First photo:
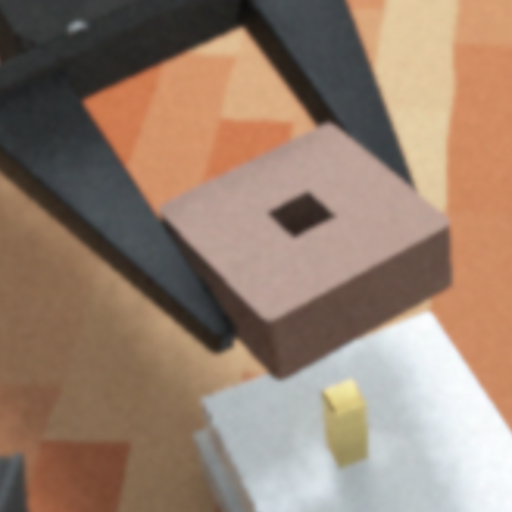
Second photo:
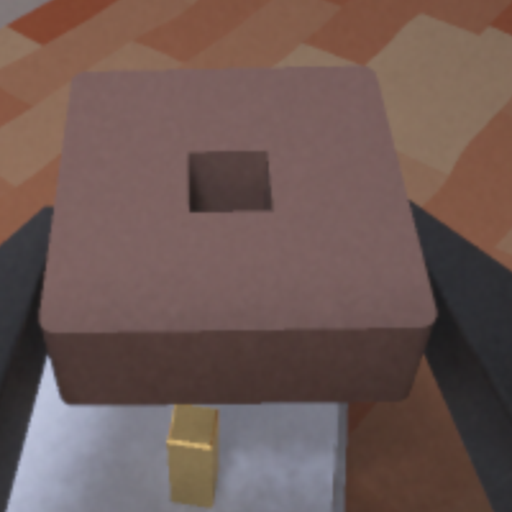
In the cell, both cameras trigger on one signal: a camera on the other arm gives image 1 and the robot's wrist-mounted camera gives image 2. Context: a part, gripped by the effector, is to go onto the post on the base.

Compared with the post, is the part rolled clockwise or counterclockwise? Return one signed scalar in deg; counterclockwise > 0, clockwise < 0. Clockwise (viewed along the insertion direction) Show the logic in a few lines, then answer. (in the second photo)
Across its lower end, its midline runs from [72, 263] to [383, 258]
Matched to the post, that would run from [77, 242] to [385, 281]
So it's rolled about 10° counterclockwise
=> +10
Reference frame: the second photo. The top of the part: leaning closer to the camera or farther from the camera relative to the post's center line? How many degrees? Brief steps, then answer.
If it were straight, the part would be seen about 41° from end-on
It's seen about 37° from end-on
Its top leans 41 - 37 = 4° closer to the camera, so its lower end points farther from the camera
=> closer, 4°
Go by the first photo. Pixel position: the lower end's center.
[310, 275]
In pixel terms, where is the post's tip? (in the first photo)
[343, 395]
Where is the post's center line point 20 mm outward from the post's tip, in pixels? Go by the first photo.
[339, 342]
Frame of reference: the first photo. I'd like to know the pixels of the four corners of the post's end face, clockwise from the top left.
[324, 390], [351, 380], [363, 401], [336, 411]
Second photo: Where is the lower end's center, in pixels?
[227, 261]
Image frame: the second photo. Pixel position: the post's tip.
[193, 424]
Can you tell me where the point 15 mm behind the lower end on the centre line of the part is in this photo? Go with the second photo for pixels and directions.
[228, 193]
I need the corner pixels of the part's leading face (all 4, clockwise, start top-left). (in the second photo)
[85, 152], [359, 147], [413, 402], [57, 407]
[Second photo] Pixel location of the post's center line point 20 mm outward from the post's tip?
[190, 360]
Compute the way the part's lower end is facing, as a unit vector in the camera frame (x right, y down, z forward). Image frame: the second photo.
[0.03, 0.70, 0.71]
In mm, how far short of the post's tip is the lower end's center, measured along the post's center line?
45.7 mm
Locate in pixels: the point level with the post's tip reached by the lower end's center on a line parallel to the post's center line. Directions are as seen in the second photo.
[225, 427]
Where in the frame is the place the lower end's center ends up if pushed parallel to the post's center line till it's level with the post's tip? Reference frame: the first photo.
[322, 405]
